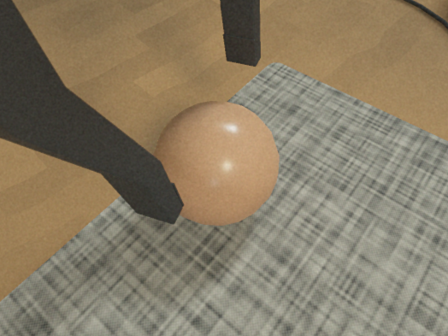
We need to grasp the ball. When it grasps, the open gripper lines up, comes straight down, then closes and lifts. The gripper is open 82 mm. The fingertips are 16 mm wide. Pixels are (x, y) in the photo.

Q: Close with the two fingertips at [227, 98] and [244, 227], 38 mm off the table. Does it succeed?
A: Yes
